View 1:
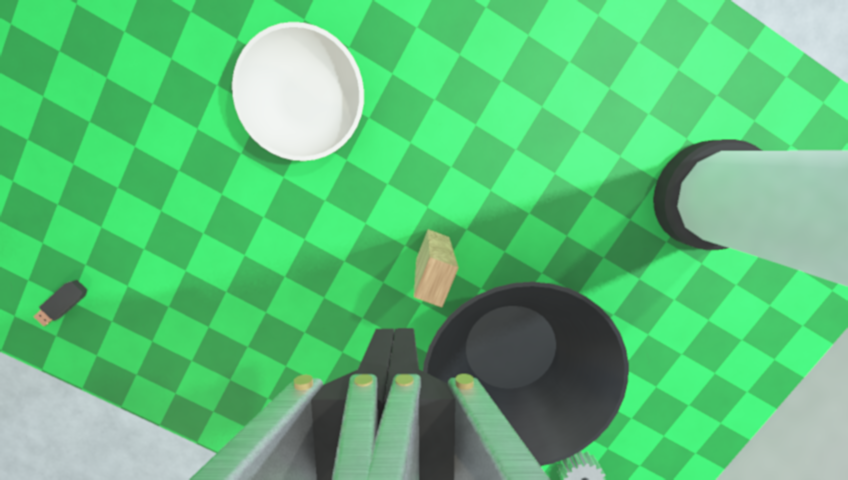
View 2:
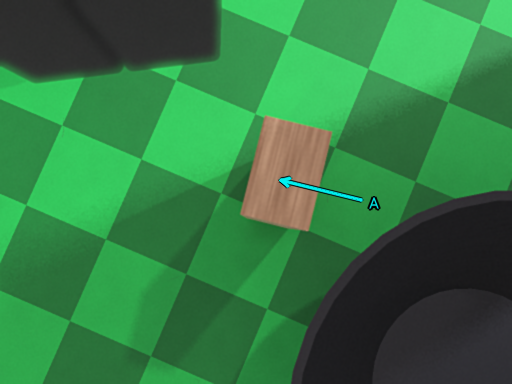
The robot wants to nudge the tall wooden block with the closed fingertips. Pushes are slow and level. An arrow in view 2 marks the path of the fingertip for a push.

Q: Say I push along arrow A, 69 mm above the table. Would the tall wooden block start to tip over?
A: Yes
